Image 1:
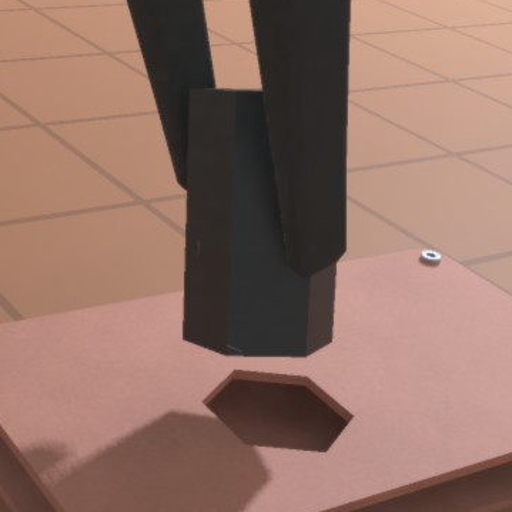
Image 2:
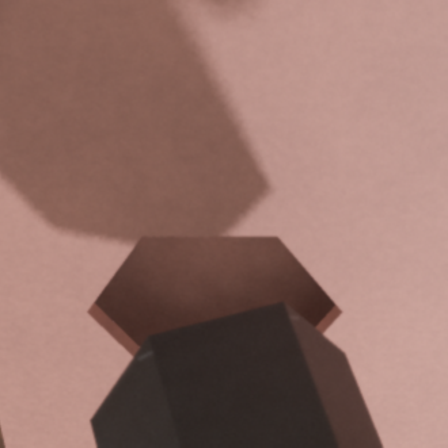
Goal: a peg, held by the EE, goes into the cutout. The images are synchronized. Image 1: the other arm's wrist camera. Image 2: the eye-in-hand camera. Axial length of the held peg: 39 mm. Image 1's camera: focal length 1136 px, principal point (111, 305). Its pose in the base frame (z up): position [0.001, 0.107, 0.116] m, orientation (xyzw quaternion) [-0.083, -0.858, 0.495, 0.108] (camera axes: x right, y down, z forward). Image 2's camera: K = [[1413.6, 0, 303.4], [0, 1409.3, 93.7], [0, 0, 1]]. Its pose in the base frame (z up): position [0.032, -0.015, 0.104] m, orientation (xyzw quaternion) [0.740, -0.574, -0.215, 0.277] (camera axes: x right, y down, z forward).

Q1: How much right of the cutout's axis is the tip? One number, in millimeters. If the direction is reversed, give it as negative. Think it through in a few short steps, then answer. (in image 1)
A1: Tip at (257, 340), cutout at (278, 408)
Gap along the axis ≈ 13.6 mm
Pushed straight in, it lands at (243, 411)
Its miss has a component of 33.2 px left
Scale that way ≈ 6.17 px/mm
Offset = 33.2 / 6.17 = 5.4 mm
Answer: -5.4
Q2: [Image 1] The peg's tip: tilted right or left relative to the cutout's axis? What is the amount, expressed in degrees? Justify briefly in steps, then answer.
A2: Tip at (257, 340)
30 mm back along its center line: (265, 149)
If it were straight, that would be at (291, 164)
The difference has a component of 30.3 px left
At about 6.8 px/mm, that's 30.3 / 6.8 = 4.5 mm
Its rear end leans asin(4.5 / 30) = 9° that way, so its tip points right
Answer: Right, 9°
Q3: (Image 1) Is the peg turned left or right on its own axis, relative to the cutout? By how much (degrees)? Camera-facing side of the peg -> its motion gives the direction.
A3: 0°
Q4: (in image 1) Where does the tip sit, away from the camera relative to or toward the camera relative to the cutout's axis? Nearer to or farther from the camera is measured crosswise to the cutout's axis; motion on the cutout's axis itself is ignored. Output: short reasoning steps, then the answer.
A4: Image 1: tip at (257, 340), cutout at (278, 408)
Image 2: tip at (220, 385), cutout at (214, 312)
Let g be the gap along the axis, d the offset away from image 1's camera, and s the offset to the right in image 1
s ≈ -5.4 mm
In image 1 it looks 9.7 mm out along the axis: 0.84 g + 0.54 d + 0.01 s = 9.7
In image 2 it looks 0.9 mm across the axis (right is positive): 0.8 d - 0.61 s = 0.9
Solving: g = 13.5 mm, d = -3.0 mm
Answer: Toward
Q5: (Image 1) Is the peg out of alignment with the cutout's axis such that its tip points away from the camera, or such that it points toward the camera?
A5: Toward
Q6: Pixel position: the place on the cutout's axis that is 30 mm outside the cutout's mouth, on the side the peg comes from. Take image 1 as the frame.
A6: (312, 246)
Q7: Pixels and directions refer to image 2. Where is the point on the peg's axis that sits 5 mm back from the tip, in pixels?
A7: (235, 432)
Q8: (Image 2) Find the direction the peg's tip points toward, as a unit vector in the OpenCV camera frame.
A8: [-0.31, -0.68, 0.67]
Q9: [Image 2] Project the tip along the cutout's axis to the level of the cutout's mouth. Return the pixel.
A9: (226, 271)
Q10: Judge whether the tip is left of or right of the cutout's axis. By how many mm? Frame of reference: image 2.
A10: Right, 0.9 mm
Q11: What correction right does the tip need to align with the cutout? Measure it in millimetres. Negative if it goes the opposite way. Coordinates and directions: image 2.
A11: -0.9
